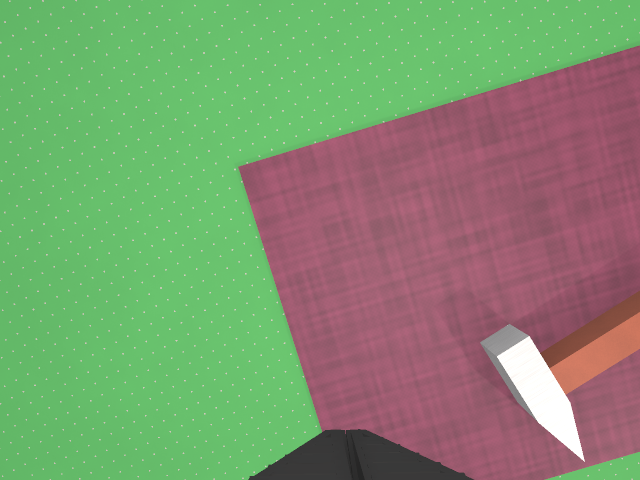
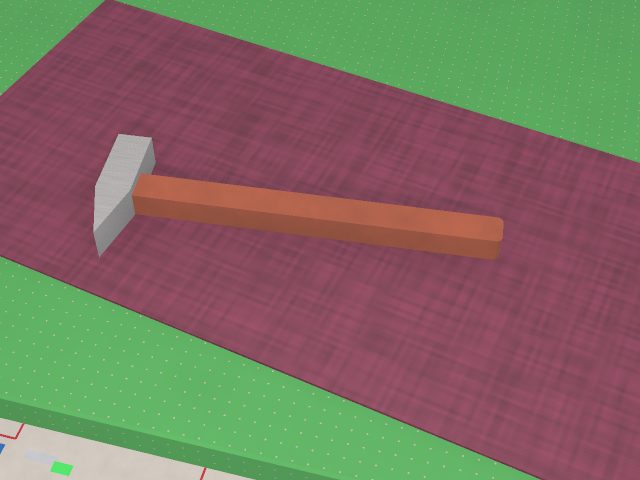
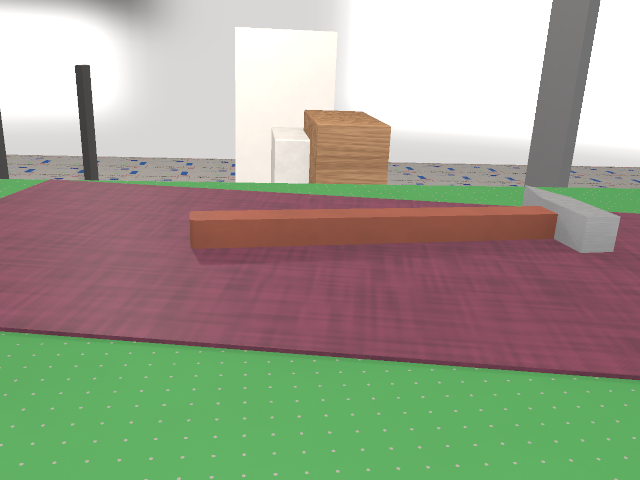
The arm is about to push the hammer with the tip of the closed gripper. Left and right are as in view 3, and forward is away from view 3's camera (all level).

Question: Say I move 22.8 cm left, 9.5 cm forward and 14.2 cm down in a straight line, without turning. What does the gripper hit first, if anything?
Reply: The hammer
